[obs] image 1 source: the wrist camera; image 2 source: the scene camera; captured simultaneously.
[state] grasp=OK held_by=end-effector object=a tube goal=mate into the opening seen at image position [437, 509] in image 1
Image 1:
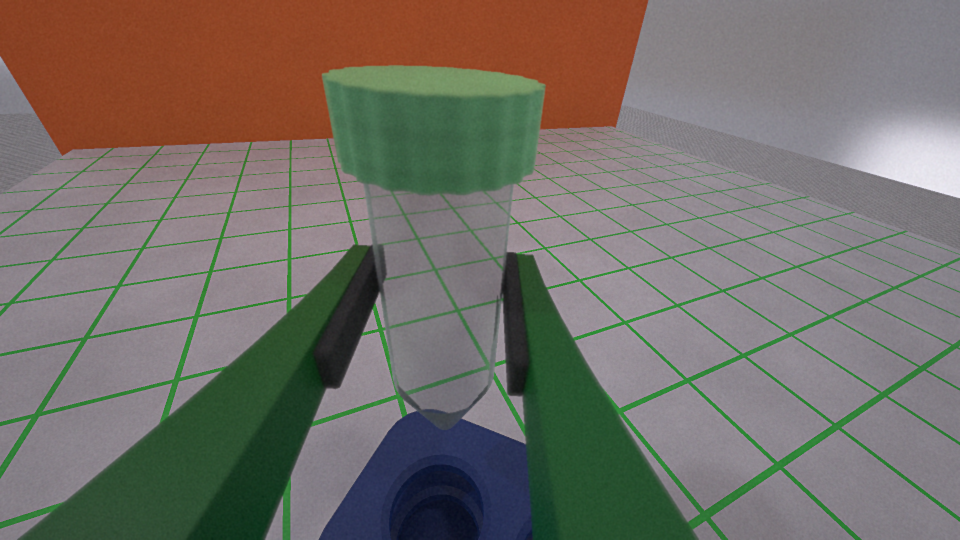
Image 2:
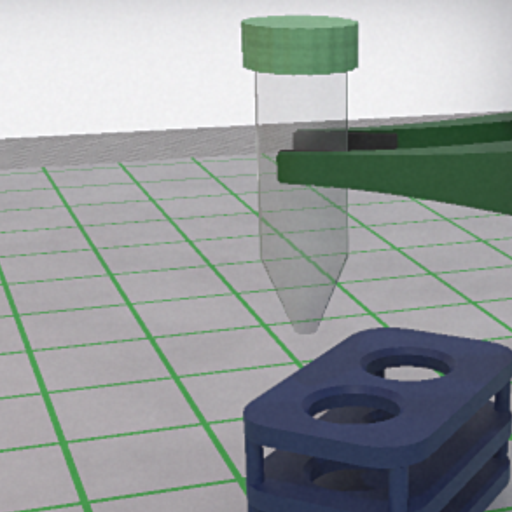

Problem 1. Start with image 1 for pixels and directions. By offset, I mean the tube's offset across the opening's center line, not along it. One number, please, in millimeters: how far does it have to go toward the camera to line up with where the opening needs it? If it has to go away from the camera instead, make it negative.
+13 mm
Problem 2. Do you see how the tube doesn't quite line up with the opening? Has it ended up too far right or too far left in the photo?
It's ended up too far right.
